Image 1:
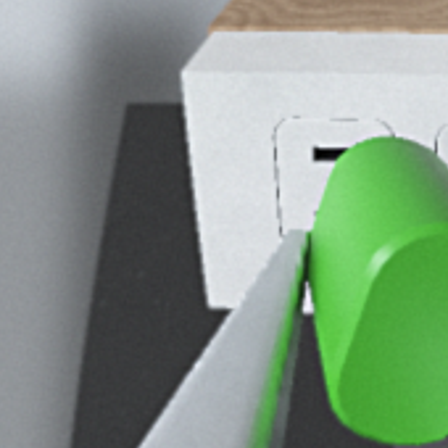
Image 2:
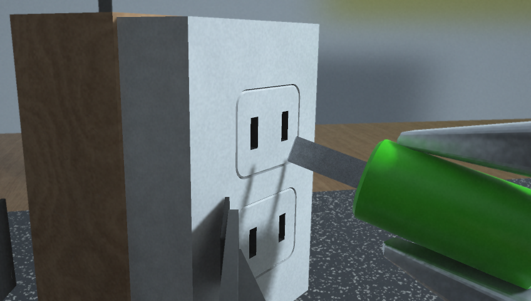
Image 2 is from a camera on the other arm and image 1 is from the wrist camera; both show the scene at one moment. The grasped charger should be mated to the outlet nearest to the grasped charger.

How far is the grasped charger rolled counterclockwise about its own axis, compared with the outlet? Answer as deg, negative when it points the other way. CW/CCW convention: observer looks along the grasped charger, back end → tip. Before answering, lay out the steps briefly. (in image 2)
Across its tip, its midline runs from [295, 162] to [304, 139]
Matched to the outlet, that would run from [296, 162] to [302, 139]
So it's rolled about 19° clockwise
Final answer: -19

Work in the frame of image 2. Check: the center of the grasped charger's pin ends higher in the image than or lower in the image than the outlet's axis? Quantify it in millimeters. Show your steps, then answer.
Tip at [299, 151], outlet at [270, 129]
Gap along the axis ≈ 6.4 mm
Pushed straight in, it lands at [278, 147]
Its miss has a component of 15.9 px down in the image
Scale that way ≈ 3.98 px/mm
Offset = 15.9 / 3.98 = 4.0 mm
Final answer: lower, 4.0 mm

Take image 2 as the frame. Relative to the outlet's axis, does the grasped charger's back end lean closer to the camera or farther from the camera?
farther

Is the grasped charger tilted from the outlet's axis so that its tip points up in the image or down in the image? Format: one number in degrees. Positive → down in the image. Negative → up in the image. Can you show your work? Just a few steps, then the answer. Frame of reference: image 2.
Tip at [299, 151]
50 mm back along its center line: [512, 232]
If it were straight, that would be at [523, 191]
The difference has a component of 45.2 px down in the image
At about 5.03 px/mm, that's 45.2 / 5.03 = 9.0 mm
Its back end leans asin(9.0 / 50) = 10° that way, so its tip points up in the image
Final answer: -10

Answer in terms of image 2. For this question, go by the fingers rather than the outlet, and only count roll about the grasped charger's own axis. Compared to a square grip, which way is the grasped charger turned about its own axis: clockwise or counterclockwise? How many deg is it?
clockwise, 16°

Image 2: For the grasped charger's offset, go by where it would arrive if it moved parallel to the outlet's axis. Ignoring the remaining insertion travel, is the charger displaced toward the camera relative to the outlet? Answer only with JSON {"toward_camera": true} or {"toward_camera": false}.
{"toward_camera": false}

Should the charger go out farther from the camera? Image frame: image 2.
No
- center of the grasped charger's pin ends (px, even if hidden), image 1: [360, 185]
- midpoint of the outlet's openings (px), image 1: [335, 187]
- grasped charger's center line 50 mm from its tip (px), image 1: [418, 320]
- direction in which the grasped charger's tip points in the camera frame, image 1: [-0.14, -0.33, 0.93]
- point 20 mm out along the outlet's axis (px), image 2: [342, 141]
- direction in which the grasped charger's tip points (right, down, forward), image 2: [-0.86, -0.34, 0.38]
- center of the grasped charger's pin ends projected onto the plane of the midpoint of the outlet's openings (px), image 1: [364, 168]
